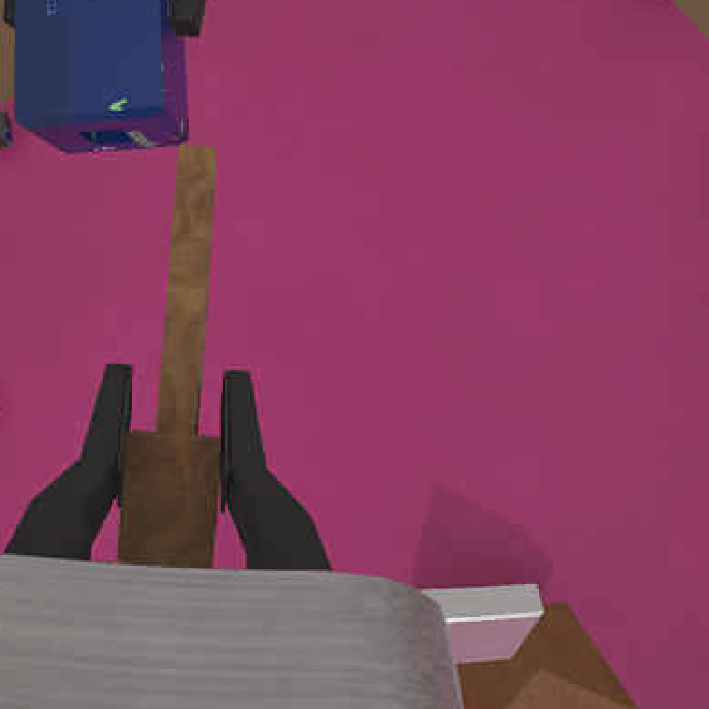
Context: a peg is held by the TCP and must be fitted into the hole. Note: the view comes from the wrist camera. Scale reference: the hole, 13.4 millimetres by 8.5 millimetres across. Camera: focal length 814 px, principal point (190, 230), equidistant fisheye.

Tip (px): (198, 156)
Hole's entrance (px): (107, 137)
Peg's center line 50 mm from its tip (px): (178, 414)
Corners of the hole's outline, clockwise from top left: (77, 132), (121, 128), (136, 142), (95, 145)
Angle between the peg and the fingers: 43 degrees
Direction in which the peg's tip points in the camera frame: [0.07, -0.96, 0.26]
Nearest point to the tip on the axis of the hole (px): (108, 159)
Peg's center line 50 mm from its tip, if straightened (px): (211, 413)
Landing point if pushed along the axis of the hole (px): (197, 134)
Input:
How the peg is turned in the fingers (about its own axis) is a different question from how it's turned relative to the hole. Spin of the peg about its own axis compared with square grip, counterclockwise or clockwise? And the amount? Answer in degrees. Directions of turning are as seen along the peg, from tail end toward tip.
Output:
Counterclockwise, 4 degrees
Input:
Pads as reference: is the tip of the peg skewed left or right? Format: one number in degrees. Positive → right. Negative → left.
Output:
1
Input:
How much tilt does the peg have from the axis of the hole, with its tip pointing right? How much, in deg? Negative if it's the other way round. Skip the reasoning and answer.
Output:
7
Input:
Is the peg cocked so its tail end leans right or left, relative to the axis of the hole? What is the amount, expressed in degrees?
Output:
Left, 7 degrees
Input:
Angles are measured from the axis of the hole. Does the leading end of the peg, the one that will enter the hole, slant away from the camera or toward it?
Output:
away
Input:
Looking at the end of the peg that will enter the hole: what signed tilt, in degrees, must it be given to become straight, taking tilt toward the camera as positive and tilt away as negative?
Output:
9°
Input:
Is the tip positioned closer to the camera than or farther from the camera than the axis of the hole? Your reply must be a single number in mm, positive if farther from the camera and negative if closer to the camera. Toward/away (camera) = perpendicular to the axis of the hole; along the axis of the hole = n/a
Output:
0
